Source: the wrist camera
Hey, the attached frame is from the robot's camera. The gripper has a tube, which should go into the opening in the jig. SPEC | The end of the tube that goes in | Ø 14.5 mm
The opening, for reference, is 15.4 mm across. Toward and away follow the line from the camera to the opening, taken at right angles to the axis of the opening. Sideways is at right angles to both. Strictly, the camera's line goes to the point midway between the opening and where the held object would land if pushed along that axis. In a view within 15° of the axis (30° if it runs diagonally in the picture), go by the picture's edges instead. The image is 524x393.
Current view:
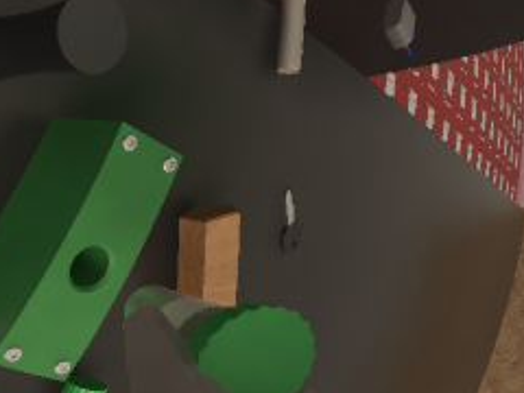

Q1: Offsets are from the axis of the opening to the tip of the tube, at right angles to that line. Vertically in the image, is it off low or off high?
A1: Low

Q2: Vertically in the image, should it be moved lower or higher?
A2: Higher

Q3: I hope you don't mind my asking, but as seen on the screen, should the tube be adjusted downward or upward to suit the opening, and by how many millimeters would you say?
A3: Upward, 4.4 mm

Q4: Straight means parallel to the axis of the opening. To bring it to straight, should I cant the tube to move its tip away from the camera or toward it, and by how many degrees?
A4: Tip toward the camera, 34.1°

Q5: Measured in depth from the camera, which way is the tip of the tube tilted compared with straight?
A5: Away from the camera

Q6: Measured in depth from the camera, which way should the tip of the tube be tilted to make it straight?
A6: Toward the camera
